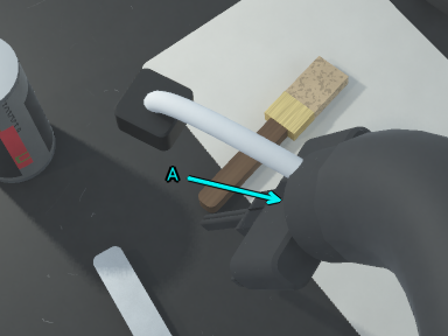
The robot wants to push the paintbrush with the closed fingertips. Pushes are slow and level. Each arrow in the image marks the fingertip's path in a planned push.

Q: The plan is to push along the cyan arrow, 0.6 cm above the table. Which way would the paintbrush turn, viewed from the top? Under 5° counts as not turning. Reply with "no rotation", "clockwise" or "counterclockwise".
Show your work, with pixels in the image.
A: The push goes from [189, 178] to [278, 200].
In the image, it goes mostly right.
The center of mass is at [278, 127].
The push's line passes below the center of mass.
Pushing right, below the center of mass, turns it counterclockwise.
Answer: counterclockwise
